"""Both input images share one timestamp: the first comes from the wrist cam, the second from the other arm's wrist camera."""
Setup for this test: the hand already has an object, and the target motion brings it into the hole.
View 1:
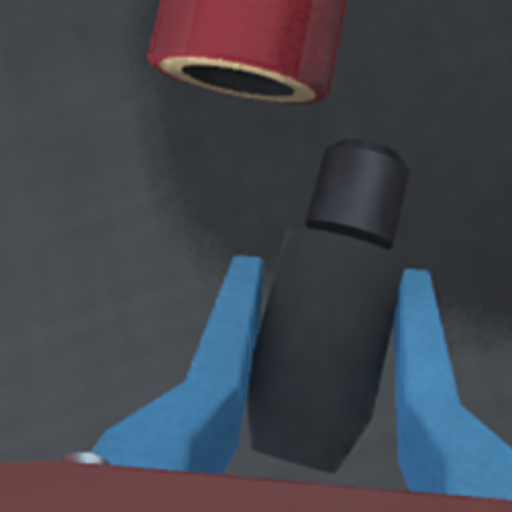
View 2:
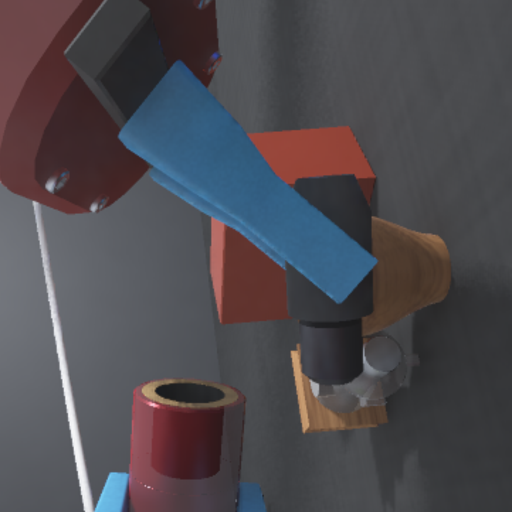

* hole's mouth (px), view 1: (238, 80)
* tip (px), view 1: (369, 150)
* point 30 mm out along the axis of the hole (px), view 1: (177, 362)
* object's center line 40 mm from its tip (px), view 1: (293, 457)
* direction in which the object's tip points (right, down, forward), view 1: [0.25, -0.88, 0.40]
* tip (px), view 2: (332, 378)
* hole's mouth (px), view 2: (189, 392)
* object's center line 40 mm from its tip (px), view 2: (324, 178)
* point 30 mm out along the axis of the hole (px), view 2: (200, 228)
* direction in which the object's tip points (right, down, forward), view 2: [0.09, 0.97, 0.21]
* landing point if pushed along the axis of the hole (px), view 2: (331, 381)
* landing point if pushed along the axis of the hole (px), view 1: (370, 144)
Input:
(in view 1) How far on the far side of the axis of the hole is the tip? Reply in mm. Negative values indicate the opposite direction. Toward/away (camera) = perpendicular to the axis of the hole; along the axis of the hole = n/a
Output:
27
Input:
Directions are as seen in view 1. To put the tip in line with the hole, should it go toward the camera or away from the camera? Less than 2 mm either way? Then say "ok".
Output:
toward
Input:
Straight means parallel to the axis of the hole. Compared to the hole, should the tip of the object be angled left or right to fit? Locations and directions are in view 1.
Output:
Left.
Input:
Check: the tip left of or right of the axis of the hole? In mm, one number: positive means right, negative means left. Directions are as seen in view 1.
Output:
18
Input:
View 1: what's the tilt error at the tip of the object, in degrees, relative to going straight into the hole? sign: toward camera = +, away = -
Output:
-7.7°
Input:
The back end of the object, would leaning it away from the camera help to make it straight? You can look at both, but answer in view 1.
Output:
Yes
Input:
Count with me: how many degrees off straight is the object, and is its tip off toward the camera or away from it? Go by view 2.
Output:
4.7 degrees, away from the camera.
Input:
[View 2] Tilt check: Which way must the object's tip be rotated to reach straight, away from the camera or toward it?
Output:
The tip must be rotated 4.7° toward the camera.
